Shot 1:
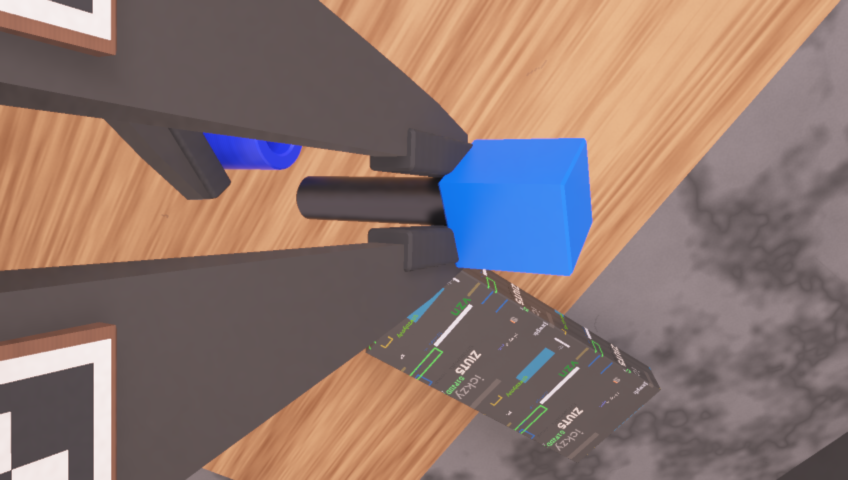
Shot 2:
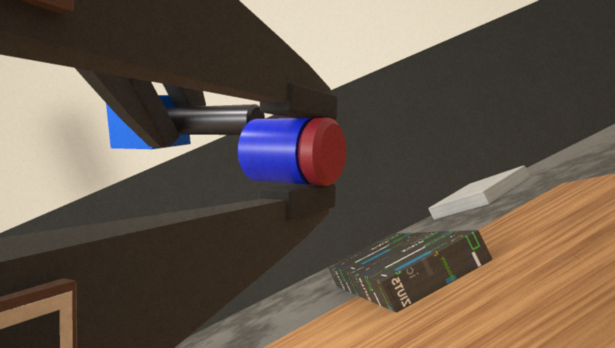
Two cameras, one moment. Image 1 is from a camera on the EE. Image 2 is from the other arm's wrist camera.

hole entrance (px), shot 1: (280, 131)
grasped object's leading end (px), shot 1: (307, 197)
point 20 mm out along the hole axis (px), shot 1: (356, 129)
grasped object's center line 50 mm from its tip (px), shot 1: (527, 204)
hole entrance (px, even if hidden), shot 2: (256, 150)
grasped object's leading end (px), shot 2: (257, 119)
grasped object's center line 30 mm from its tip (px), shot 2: (186, 120)
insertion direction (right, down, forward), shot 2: [0.86, 0.05, -0.50]
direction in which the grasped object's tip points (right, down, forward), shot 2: [0.86, 0.05, -0.50]
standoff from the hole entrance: 8.1 mm
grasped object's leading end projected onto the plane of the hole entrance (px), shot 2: (279, 119)
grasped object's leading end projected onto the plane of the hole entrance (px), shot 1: (278, 196)
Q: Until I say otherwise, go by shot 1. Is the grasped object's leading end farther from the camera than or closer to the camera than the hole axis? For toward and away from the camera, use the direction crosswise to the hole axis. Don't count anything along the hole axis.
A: closer
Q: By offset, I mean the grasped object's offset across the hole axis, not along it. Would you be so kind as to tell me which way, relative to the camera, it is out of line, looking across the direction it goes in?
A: Toward the camera
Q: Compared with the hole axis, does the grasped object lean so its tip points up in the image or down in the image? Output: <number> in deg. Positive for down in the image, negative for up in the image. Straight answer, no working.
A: 0
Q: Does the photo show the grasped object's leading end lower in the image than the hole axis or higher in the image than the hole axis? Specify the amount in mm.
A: lower, 14.5 mm
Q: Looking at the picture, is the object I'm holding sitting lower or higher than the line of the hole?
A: lower
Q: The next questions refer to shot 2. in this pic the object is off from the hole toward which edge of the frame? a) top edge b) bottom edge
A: a
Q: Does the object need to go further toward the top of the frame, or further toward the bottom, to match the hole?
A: Further toward the bottom
